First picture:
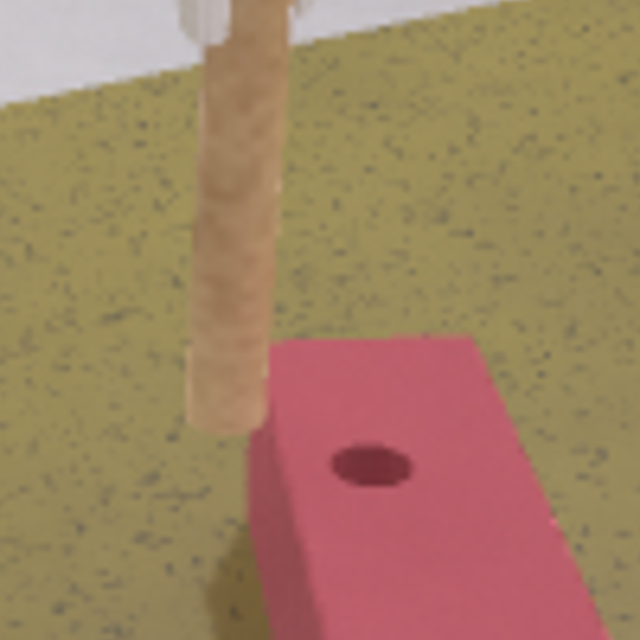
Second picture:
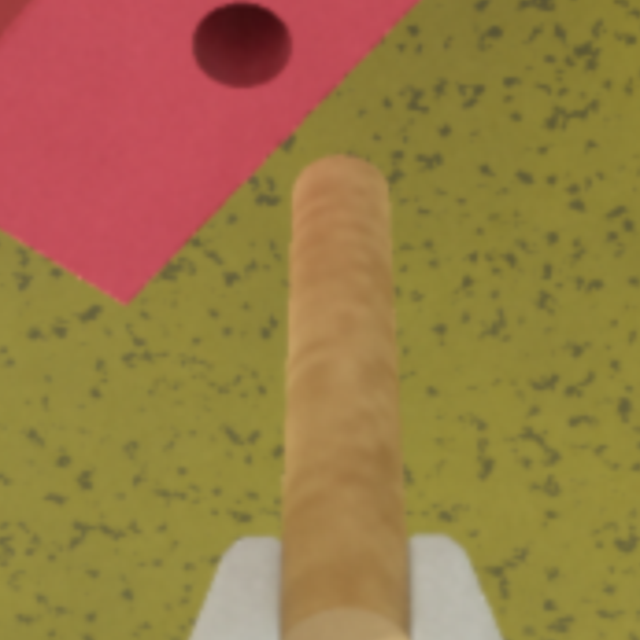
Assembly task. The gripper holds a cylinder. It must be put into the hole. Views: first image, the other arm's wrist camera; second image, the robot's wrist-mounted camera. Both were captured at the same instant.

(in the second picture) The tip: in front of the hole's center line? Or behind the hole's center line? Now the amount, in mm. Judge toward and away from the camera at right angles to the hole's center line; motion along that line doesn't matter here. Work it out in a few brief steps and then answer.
The second picture: tip at (340, 195), hole at (241, 45)
The first picture: tip at (224, 415), hole at (371, 465)
Let g be the gap along the axis, d the offset away from the second picture's camera, and s the offset to the right in the second picture
s ≈ 10.1 mm
In the second picture it looks 15.1 mm out along the axis: 0.51 g + 0.86 d - 0.05 s = 15.1
In the first picture it looks 5.1 mm out along the axis: 0.86 g + 0.33 d - 0.39 s = 5.1
Solving: g = 4.6 mm, d = 15.4 mm
=> 15.4 mm behind

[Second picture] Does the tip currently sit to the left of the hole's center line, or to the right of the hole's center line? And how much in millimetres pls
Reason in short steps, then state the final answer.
Tip at (340, 195), hole at (241, 45)
Gap along the axis ≈ 4.5 mm
Pushed straight in, it lands at (339, 171)
Its miss has a component of 97.9 px to the right
Scale that way ≈ 9.66 px/mm
Offset = 97.9 / 9.66 = 10.1 mm
=> 10.1 mm right

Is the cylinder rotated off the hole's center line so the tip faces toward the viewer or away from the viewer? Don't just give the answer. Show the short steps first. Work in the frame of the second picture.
Tip at (340, 195)
50 mm back along its center line: (344, 541)
If it were straight, that would be at (355, 555)
The difference has a component of 14.0 px toward the viewer
At about 9.12 px/mm, that's 14.0 / 9.12 = 1.5 mm
Its back end leans asin(1.5 / 50) = 2° that way, so its tip points away from the viewer
=> away
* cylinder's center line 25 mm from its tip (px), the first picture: (234, 235)
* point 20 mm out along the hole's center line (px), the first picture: (379, 321)
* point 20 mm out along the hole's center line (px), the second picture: (236, 155)
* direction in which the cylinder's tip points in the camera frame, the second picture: [-0.01, -0.45, 0.89]
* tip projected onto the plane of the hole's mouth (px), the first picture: (223, 446)

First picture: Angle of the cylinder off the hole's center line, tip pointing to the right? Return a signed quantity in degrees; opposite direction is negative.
-2

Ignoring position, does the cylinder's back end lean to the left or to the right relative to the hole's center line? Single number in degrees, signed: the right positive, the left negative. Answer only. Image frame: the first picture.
+2
